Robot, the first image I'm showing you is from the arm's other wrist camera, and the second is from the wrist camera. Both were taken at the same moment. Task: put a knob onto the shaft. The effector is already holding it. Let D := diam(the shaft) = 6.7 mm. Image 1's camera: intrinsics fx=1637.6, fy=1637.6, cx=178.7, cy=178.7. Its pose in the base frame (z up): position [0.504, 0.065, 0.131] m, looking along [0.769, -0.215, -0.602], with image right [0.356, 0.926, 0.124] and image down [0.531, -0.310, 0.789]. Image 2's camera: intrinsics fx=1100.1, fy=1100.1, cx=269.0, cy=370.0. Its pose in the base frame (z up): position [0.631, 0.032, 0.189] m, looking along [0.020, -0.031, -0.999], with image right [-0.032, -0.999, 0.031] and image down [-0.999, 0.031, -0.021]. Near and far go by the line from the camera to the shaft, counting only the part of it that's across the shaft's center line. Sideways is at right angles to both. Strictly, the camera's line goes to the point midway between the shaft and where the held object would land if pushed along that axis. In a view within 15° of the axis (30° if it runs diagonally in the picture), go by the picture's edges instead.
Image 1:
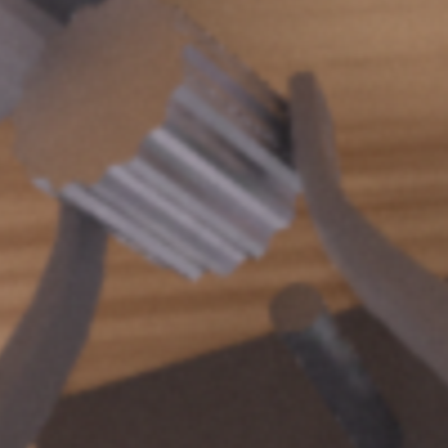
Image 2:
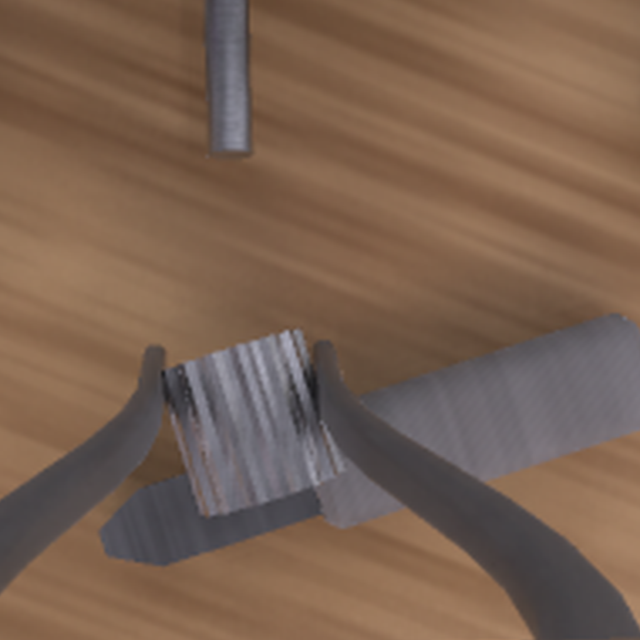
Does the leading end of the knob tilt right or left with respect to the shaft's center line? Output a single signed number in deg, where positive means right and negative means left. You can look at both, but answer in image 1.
15
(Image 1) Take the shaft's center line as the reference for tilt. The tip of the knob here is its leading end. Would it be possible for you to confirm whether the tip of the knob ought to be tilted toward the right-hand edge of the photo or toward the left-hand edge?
It ought to be tilted toward the left-hand edge.
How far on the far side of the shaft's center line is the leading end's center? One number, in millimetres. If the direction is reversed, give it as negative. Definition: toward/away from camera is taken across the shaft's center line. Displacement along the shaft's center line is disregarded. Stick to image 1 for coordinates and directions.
-2
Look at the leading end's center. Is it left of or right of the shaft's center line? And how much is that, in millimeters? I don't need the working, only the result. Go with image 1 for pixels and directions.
right, 1 mm
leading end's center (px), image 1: (224, 183)
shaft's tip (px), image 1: (295, 307)
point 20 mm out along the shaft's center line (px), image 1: (239, 220)
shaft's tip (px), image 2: (230, 155)
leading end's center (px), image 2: (228, 351)
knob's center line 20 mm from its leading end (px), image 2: (270, 483)
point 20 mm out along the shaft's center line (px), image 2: (235, 291)
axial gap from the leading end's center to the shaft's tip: 29 mm
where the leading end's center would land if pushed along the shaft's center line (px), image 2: (222, 153)
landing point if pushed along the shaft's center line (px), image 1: (306, 313)
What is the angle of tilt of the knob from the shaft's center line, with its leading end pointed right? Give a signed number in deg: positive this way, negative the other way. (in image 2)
-16
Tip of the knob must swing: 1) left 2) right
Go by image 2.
2
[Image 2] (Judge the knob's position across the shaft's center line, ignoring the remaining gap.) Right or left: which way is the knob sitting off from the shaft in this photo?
left
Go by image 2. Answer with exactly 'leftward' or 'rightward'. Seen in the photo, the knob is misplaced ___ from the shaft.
leftward
